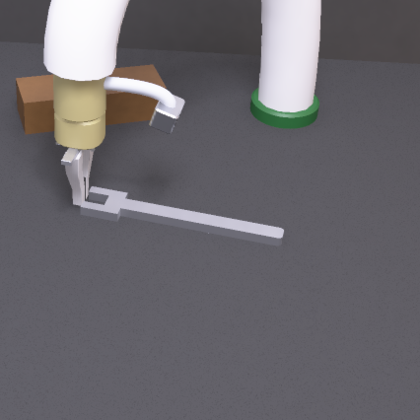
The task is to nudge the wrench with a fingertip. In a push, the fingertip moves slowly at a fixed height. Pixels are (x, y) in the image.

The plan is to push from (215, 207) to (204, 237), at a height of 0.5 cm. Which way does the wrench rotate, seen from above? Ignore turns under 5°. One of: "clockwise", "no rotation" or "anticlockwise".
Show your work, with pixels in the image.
In the image, it goes mostly down.
The center of mass is at (173, 216).
The push's line passes right of the center of mass.
Pushing down, right of the center of mass, turns it clockwise.
Answer: clockwise
